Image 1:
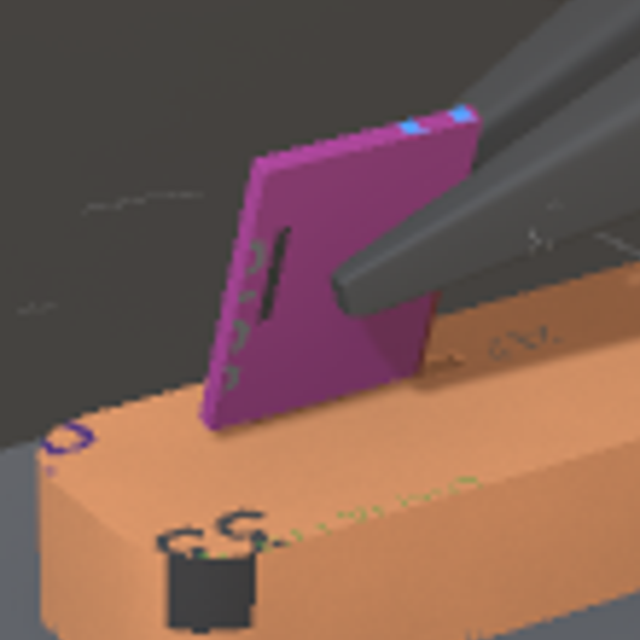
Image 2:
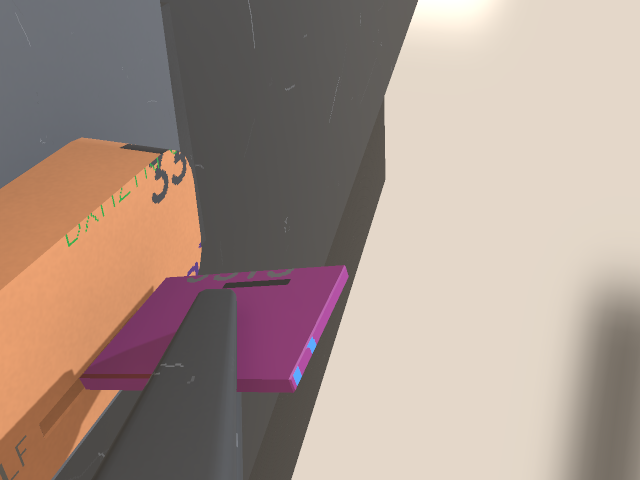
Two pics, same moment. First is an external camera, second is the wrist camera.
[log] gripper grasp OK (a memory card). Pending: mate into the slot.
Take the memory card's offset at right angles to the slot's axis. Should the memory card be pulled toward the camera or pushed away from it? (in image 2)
pulled
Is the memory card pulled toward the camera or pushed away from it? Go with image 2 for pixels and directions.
pushed
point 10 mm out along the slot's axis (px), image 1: (355,293)
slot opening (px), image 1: (354,387)
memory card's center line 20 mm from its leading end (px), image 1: (346,236)
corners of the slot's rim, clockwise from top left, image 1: (240,412), (451,352), (466,363), (254,423)
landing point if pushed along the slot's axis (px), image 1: (310,413)
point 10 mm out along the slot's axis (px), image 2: (158,381)
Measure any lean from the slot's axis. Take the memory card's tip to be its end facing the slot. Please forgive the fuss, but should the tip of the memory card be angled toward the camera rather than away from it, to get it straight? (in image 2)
Yes
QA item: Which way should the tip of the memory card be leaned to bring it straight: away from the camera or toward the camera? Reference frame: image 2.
The tip should be leaned 13° toward the camera.
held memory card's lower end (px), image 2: (128,328)
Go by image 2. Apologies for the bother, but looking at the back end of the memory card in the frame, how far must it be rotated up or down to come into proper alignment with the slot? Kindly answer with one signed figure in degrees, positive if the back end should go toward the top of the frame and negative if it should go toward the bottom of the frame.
-10°
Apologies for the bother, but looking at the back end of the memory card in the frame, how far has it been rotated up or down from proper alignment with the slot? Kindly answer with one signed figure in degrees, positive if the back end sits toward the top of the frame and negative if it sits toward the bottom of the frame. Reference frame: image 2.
+10°
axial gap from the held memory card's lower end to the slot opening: 0.002 m
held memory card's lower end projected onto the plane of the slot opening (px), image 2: (118,326)
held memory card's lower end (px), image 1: (310,397)
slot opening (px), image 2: (96,366)
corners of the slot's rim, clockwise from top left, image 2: (138,309), (141,321), (45,436), (41,423)
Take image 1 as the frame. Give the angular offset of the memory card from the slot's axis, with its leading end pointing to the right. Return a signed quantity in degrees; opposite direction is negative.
-9
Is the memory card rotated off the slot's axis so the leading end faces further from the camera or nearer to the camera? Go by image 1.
further
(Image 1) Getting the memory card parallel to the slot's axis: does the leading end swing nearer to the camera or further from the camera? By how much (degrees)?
nearer, 13 degrees
